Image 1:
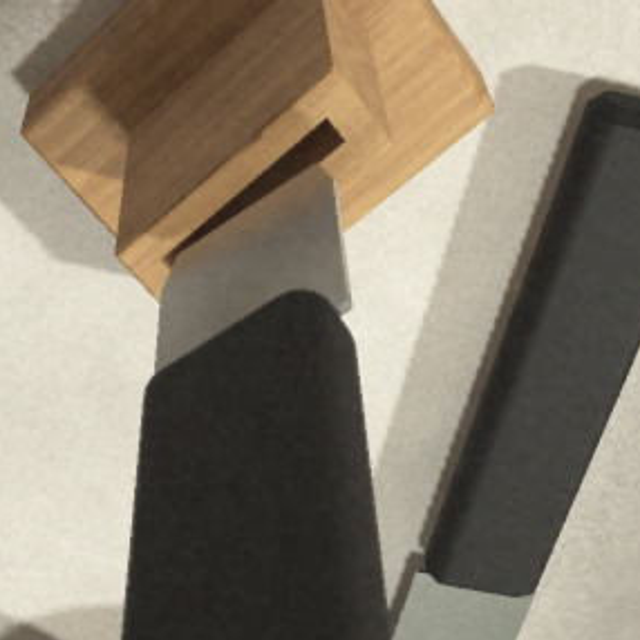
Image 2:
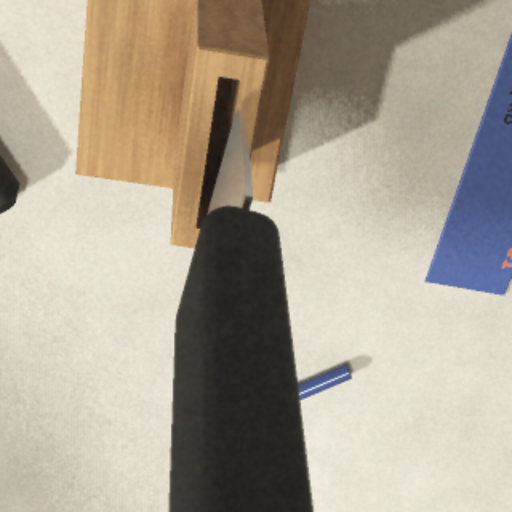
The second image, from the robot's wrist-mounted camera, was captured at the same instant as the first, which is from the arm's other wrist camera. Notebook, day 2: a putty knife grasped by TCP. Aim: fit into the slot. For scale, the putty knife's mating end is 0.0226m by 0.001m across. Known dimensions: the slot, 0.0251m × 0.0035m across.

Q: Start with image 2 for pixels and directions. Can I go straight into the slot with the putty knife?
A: No. Twist the putty knife 6.5 degrees anticlockwise, as seen from its tail end. Then push it straight in.
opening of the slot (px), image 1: (250, 202)
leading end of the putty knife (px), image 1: (246, 211)
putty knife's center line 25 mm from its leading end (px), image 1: (247, 310)
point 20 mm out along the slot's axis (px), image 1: (253, 276)
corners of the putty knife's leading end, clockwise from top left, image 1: (180, 252), (313, 164), (316, 167), (182, 256)
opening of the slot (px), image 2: (216, 157)
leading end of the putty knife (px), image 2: (221, 168)
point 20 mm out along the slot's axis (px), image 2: (218, 210)
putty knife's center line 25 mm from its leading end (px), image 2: (224, 236)
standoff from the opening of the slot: 4.0 mm
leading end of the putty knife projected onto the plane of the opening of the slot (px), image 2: (221, 158)
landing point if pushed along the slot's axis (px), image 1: (246, 197)
